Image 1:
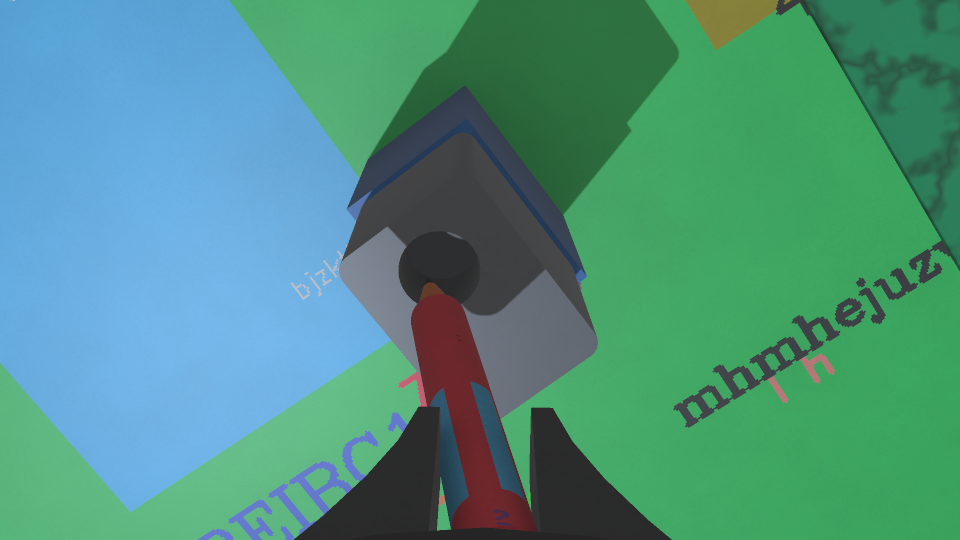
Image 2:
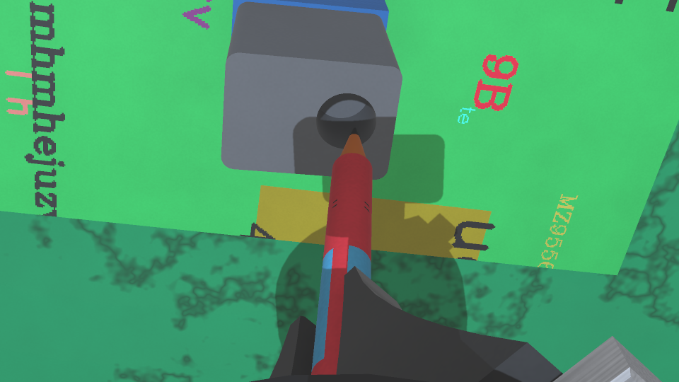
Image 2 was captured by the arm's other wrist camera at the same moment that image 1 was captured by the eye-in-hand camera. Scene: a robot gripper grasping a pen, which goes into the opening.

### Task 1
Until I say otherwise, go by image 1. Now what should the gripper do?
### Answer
Swing the pen's back end 7 deg left, pivoting on its leading end. Then guide it straight in.
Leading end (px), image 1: (428, 280)
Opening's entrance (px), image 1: (439, 270)
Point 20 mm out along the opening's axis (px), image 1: (437, 302)
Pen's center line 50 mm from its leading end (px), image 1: (456, 390)
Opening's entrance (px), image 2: (346, 121)
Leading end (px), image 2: (354, 129)
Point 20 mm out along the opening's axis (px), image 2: (351, 154)
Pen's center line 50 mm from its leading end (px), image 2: (348, 242)
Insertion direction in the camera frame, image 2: [-0.06, -0.48, 0.88]
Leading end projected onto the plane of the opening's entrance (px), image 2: (352, 117)
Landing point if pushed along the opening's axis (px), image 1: (429, 268)
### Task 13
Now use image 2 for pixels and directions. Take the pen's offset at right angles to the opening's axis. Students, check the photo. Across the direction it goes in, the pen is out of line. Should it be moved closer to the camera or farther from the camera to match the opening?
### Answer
Farther
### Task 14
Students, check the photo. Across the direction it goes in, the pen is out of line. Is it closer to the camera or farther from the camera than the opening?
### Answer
Closer
